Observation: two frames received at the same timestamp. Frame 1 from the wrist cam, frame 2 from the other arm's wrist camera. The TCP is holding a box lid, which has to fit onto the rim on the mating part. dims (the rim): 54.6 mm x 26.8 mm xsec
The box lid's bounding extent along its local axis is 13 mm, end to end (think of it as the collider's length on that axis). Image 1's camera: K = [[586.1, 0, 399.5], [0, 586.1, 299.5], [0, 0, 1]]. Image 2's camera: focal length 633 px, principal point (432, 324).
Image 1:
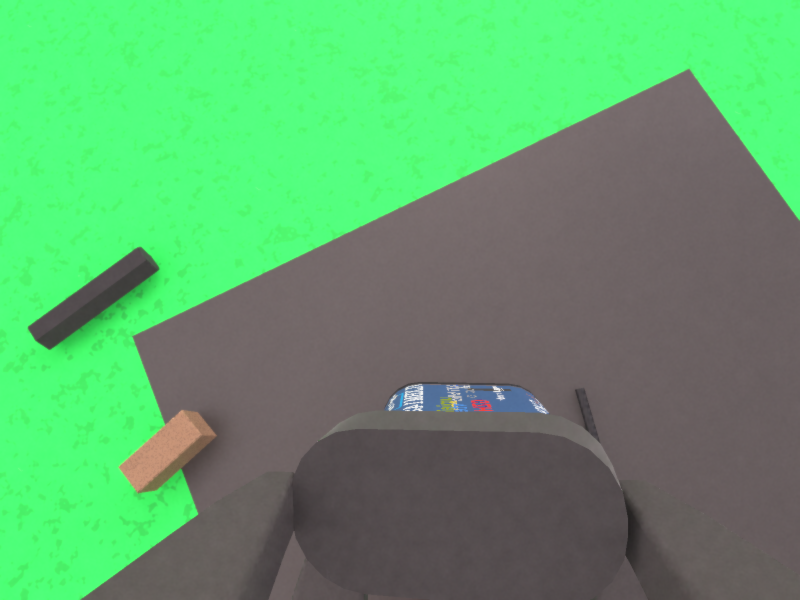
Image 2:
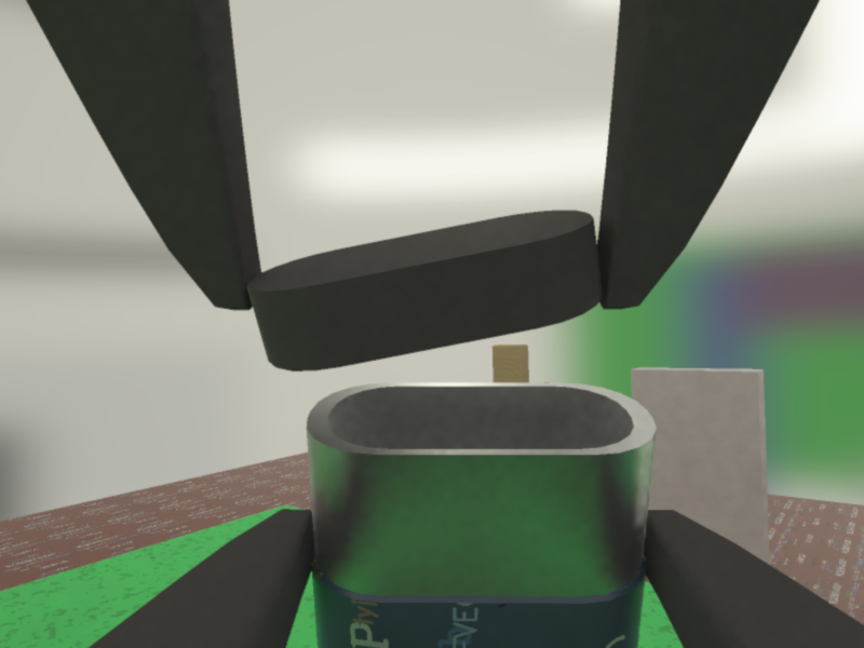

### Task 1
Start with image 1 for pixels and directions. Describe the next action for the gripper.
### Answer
Swing the box lid's back end 10 degrees right, pivoting on its leading end. Roll it 3 degrees clockwise, as seen from its back end. Move the box lid 4.5 mm right and 13.7 mm to the far side. Then guide it straight on.

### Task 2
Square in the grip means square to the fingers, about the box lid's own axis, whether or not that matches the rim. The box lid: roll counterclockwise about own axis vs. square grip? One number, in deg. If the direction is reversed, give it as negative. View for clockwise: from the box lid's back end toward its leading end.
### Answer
+3
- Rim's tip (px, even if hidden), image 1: (488, 524)
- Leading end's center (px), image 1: (458, 487)
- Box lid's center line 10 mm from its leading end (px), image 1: (451, 508)
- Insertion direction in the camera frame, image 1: [0.04, -0.06, 1.00]
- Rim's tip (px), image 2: (478, 414)
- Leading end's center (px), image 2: (433, 320)
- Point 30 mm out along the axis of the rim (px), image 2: (481, 226)
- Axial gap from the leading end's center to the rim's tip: 11.9 mm
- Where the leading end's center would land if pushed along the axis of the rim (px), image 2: (434, 384)
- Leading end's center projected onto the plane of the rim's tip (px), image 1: (454, 466)

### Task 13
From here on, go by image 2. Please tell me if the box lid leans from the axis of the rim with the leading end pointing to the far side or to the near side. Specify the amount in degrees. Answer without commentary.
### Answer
Far side, 1 degree

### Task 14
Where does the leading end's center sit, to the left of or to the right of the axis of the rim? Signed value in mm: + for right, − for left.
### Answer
-7.6

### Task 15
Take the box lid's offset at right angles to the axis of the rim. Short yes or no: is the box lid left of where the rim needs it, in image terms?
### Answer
Yes
